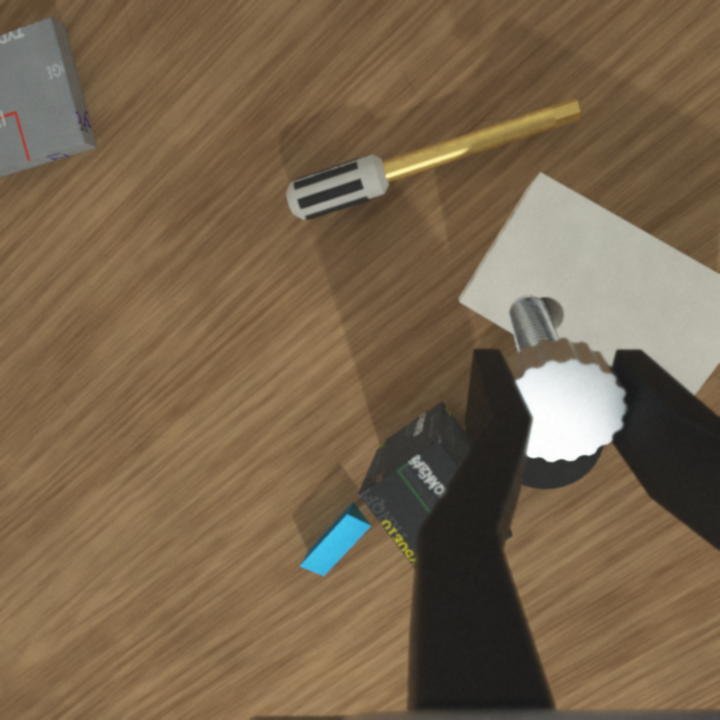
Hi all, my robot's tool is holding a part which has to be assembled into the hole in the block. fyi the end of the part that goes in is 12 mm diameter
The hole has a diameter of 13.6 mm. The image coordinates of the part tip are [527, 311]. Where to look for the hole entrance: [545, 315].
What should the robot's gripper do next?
Swing the part's tail end 21 degrees up in the image, pivoting on its tip. Move the part 10.0 mm right and 3.0 mm down in the image. Then slide it straight in.
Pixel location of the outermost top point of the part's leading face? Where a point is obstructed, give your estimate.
[529, 294]
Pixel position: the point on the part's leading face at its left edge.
[509, 311]
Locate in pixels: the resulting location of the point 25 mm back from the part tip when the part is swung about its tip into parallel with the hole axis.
[539, 316]
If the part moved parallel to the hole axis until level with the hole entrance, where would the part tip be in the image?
[517, 306]
